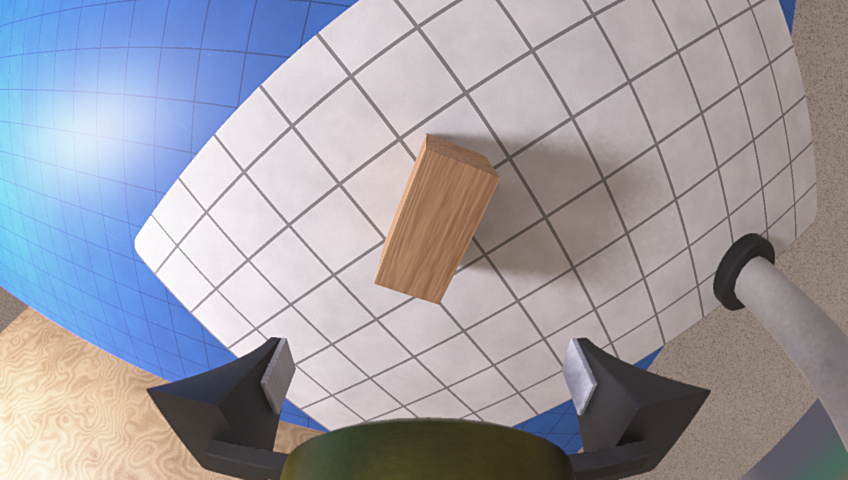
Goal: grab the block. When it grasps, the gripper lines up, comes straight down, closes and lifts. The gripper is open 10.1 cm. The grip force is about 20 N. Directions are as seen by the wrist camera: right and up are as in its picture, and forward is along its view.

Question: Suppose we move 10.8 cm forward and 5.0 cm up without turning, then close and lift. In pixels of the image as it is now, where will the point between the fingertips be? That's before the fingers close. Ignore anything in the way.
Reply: (425, 227)

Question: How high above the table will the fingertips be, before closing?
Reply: 4.5 cm

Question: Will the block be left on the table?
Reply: No

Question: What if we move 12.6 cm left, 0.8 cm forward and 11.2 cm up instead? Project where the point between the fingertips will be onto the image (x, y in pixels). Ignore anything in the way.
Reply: (162, 92)

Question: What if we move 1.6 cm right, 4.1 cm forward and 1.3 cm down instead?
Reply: (460, 357)

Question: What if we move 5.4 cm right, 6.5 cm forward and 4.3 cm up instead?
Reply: (527, 237)

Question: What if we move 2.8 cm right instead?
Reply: (507, 357)

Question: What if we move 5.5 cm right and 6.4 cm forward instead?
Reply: (529, 317)

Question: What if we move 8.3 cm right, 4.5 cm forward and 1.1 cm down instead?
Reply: (587, 342)

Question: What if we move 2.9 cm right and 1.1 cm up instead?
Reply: (511, 326)

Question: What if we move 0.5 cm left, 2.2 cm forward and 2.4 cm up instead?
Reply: (415, 285)
